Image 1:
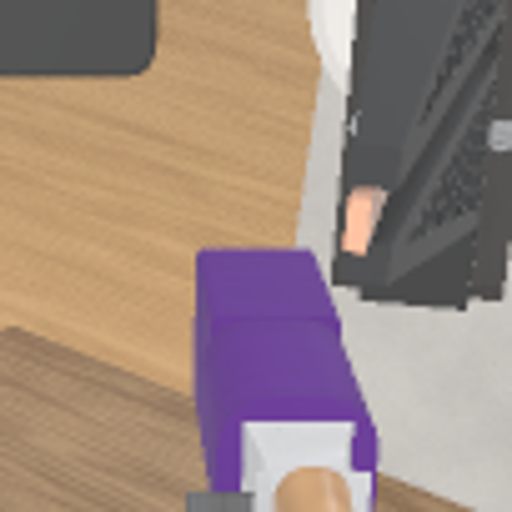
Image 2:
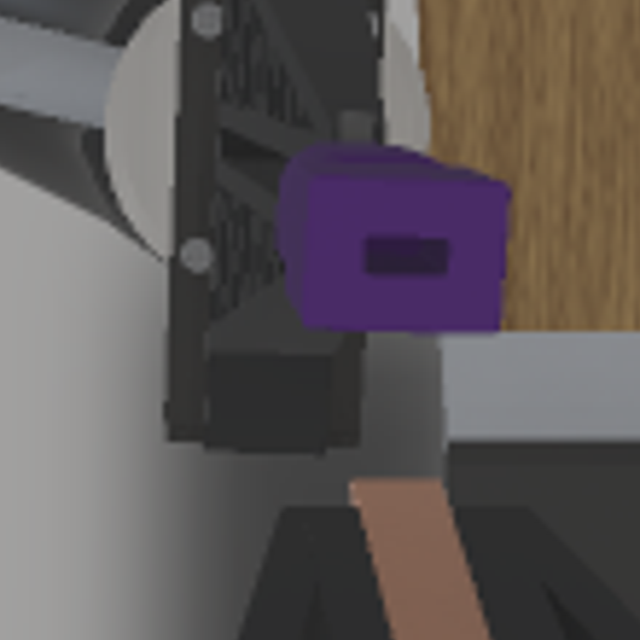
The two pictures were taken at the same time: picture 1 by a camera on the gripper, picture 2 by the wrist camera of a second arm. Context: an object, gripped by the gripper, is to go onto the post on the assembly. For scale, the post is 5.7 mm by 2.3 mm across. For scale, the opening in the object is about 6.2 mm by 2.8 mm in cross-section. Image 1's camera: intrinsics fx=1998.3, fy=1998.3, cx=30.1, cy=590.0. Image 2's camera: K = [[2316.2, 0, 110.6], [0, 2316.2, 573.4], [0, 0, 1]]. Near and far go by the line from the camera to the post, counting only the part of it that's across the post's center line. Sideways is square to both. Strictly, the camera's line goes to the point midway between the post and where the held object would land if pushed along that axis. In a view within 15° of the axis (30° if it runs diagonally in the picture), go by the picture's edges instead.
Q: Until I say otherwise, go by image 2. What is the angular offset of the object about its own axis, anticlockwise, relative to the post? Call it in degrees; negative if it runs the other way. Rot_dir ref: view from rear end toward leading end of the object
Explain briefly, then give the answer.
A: Across its leading end, its midline runs from [401, 333] to [411, 178]
Matched to the post, that would run from [403, 333] to [408, 178]
So it's rolled about 2° anticlockwise
Final answer: 2
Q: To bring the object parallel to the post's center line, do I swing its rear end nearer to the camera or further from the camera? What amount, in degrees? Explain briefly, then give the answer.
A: Leading end at [406, 256]
50 mm back along its center line: [346, 205]
If it were straight, that would be at [343, 77]
The difference has a component of 118.1 px further from the camera
At about 10.6 px/mm, that's 118.1 / 10.6 = 11.1 mm
Its rear end leans asin(11.1 / 50) = 13° that way, so its leading end points nearer to the camera
Final answer: nearer, 13°
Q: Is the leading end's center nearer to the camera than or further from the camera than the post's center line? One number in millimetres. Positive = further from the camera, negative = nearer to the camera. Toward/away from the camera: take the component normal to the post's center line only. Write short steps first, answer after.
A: Image 2: leading end at [406, 256], post at [395, 497]
Image 1: leading end at [252, 321], post at [357, 225]
Let g be the gap along the axis, d the offset away from image 2's camera, and s the offset to the right in image 2
s ≈ 5.3 mm
In image 2 it looks 16.4 mm out along the axis: 0.43 g - 0.9 d + 0.04 s = 16.4
In image 1 it looks -5.7 mm across the axis (right is positive): 1.0 d - 0.05 s = -5.7
Solving: g = 26.3 mm, d = -5.4 mm
Final answer: -5.4
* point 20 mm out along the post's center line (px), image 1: [336, 277]
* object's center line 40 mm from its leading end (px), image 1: [297, 489]
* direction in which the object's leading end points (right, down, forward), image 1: [0.01, -0.44, 0.90]
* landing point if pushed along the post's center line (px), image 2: [455, 394]
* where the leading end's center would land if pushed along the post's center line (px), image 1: [288, 250]
